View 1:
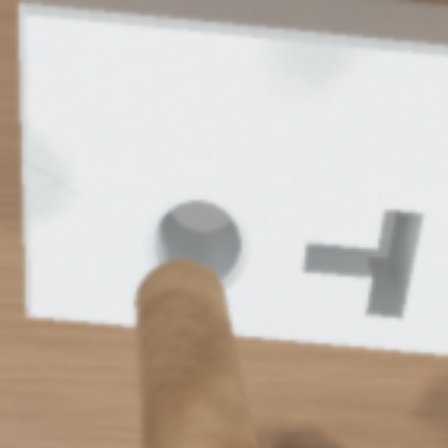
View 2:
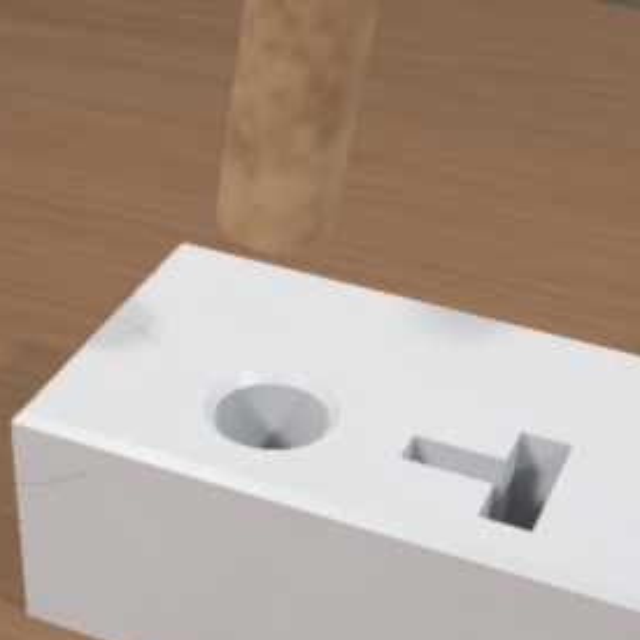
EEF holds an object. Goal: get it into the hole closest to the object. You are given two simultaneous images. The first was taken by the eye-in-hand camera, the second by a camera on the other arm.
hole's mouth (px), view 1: (197, 247)
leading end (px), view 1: (180, 304)
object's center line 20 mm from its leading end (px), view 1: (189, 368)
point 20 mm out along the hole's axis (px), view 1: (191, 296)
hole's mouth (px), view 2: (272, 408)
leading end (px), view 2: (274, 221)
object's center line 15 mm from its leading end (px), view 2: (294, 102)
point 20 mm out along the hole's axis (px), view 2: (279, 269)
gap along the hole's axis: 0.0255 m
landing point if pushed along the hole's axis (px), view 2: (264, 401)
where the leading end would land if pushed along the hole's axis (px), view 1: (189, 241)

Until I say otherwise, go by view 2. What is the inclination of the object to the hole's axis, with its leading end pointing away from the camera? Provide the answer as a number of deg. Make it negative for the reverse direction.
2.7

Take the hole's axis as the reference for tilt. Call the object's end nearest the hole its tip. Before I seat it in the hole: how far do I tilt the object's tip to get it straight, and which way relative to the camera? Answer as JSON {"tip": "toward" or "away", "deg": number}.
{"tip": "toward", "deg": 2.7}

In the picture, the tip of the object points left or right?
left

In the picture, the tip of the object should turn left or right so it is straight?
right

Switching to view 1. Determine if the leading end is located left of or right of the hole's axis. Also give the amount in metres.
left, 0.0014 m

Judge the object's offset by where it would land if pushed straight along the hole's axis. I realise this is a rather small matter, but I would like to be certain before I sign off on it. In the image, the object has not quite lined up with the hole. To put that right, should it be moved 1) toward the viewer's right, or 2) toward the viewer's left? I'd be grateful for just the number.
1

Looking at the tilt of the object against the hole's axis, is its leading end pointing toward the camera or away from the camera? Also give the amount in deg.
toward, 0.1°
